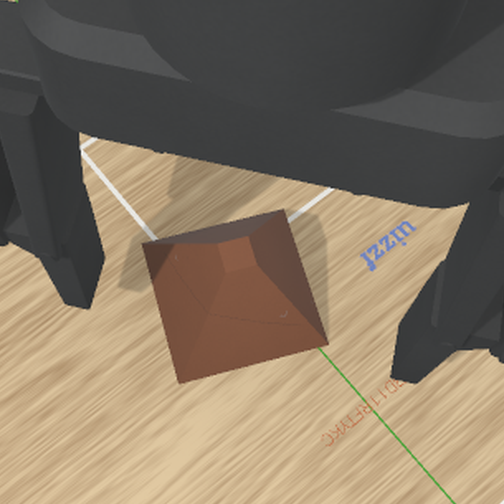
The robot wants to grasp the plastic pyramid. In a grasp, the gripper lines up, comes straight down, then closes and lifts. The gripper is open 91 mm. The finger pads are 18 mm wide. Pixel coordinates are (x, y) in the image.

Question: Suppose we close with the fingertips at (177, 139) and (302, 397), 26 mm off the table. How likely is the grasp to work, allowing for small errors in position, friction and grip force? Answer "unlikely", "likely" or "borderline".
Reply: borderline
